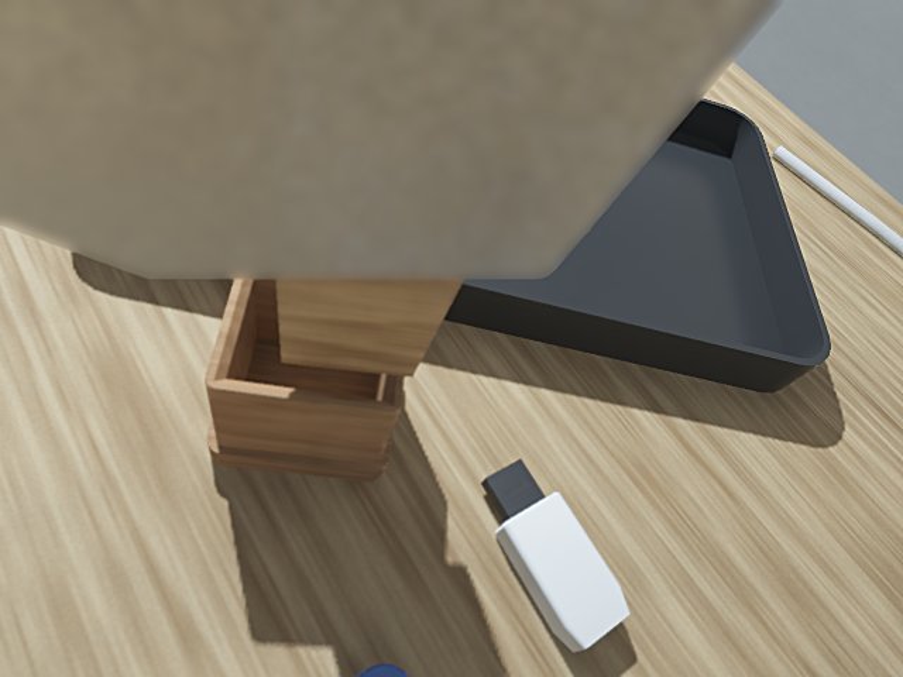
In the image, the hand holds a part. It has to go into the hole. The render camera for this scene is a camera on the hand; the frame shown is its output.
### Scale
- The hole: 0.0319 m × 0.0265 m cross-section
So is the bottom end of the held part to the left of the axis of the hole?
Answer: no

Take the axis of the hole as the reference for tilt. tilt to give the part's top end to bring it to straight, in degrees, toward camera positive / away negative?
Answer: -9°

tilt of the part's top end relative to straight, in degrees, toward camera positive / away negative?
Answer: +9°

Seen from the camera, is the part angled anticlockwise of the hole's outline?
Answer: Yes

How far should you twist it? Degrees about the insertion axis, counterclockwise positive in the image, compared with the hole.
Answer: -2

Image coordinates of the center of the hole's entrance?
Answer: (317, 332)

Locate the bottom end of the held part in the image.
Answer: (353, 325)

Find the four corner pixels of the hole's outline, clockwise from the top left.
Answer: (253, 271), (396, 296), (386, 397), (224, 375)

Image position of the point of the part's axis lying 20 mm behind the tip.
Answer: (363, 278)

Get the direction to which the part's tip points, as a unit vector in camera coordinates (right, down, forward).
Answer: [-0.23, 0.39, 0.89]

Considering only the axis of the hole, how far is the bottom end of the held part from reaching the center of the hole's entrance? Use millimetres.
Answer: 5 mm

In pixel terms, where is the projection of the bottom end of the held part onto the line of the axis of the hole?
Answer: (319, 318)
